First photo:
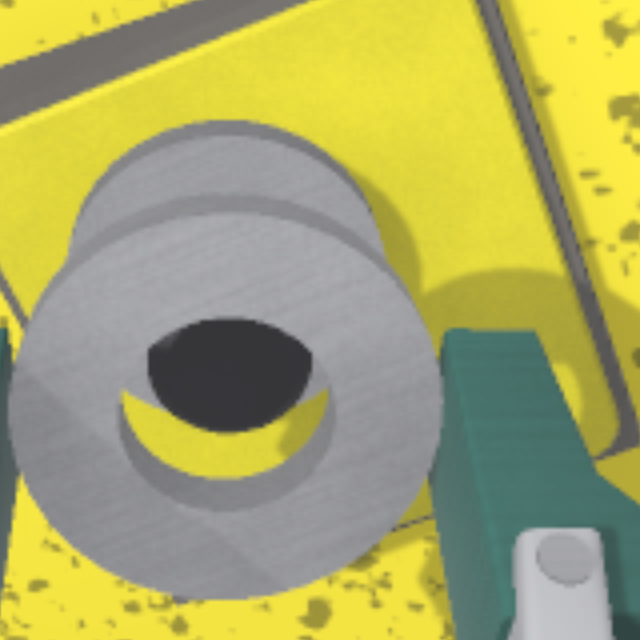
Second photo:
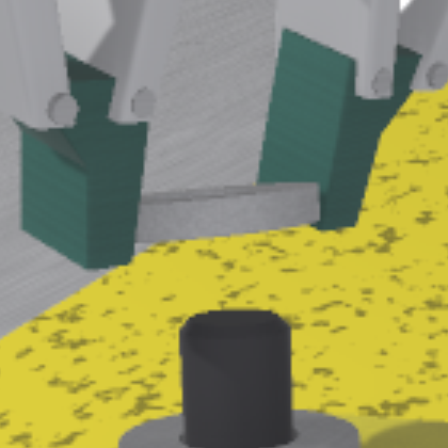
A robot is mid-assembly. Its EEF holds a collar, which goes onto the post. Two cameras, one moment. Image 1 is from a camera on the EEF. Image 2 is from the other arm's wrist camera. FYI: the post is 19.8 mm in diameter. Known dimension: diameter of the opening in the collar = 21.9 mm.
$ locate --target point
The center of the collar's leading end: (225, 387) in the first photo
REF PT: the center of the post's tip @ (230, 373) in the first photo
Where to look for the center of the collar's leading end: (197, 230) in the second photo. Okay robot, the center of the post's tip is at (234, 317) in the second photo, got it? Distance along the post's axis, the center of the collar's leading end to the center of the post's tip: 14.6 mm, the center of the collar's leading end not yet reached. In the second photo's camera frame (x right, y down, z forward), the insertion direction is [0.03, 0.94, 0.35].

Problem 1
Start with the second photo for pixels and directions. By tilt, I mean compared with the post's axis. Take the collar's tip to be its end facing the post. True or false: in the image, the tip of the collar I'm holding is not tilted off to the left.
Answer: True
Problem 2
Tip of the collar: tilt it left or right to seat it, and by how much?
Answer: Left by 3.0°
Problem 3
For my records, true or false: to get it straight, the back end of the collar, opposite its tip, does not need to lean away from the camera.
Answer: True
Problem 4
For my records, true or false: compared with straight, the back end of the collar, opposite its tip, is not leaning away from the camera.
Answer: False
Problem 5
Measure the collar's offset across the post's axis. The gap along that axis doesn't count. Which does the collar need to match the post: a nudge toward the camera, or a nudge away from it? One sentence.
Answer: It needs a nudge toward the camera.
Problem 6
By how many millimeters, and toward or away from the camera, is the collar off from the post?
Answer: 5.1 mm away from the camera.
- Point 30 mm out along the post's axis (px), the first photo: (237, 545)
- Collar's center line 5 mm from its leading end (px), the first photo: (226, 411)
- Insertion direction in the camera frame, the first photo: [-0.03, -0.39, 0.92]
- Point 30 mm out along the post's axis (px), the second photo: (226, 141)
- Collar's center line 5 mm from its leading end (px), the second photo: (194, 201)
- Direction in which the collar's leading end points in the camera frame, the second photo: [0.08, 0.96, 0.28]
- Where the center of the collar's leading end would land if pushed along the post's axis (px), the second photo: (201, 312)
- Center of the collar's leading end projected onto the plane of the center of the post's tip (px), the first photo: (223, 317)
